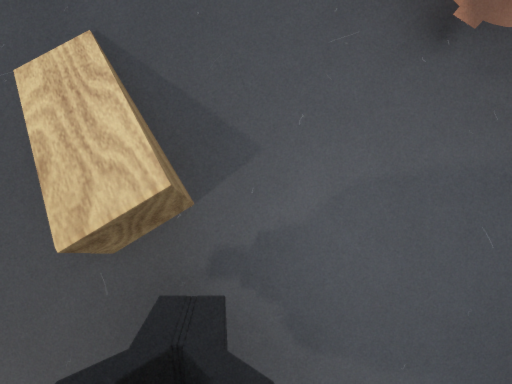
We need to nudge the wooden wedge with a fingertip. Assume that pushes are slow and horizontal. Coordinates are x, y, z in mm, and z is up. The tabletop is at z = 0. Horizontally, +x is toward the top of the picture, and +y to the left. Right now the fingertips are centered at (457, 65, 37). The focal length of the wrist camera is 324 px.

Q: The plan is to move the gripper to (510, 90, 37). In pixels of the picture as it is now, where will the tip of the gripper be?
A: (131, 169)

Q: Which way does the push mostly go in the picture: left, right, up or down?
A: up

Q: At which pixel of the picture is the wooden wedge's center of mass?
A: (102, 152)

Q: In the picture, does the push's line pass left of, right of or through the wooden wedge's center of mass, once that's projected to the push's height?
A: Right of it

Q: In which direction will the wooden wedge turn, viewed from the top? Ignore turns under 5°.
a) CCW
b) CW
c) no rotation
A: a
